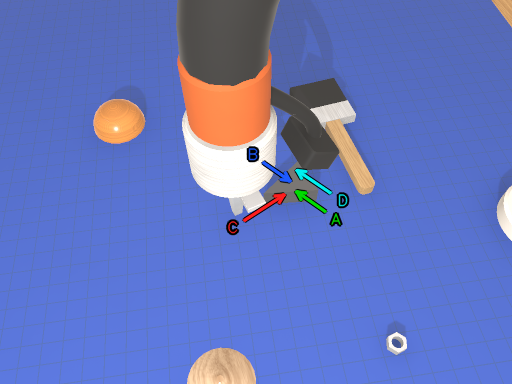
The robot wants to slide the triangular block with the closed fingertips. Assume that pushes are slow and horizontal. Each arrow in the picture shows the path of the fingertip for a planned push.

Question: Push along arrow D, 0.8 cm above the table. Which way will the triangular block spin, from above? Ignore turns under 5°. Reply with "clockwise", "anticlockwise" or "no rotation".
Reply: anticlockwise
